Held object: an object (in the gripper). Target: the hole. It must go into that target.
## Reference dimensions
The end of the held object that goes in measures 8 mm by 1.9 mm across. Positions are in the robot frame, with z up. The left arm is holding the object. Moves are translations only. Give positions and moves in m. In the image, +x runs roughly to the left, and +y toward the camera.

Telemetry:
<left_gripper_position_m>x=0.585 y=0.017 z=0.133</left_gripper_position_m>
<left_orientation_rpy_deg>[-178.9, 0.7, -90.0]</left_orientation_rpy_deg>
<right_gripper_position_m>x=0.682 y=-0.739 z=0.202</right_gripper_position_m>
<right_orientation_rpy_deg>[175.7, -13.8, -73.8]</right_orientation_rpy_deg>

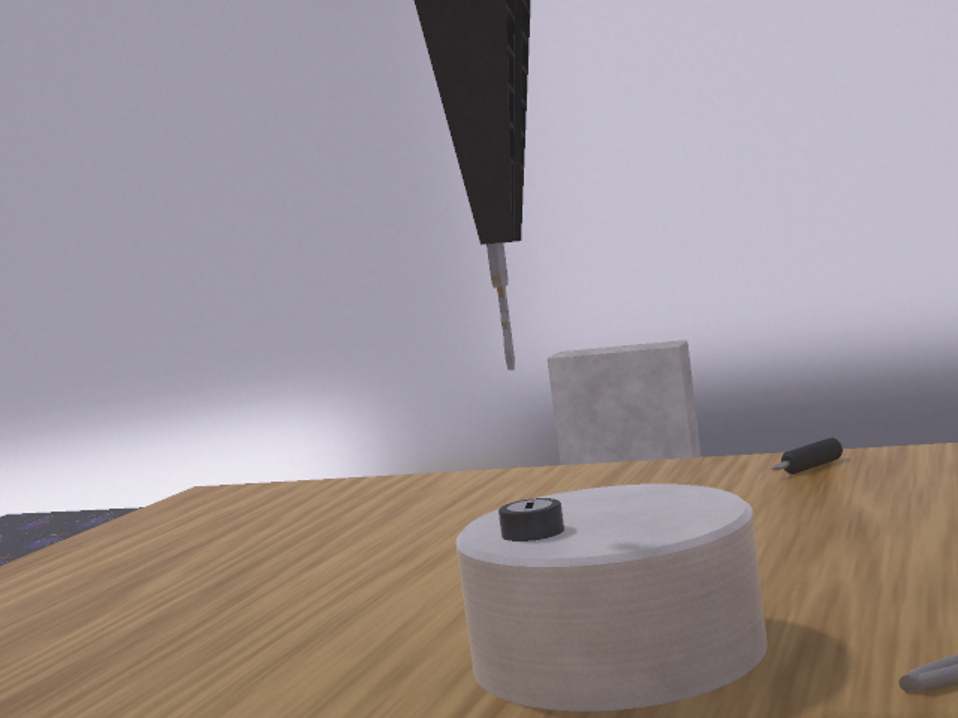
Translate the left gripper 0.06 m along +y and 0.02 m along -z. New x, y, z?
x=0.585 y=0.077 z=0.113
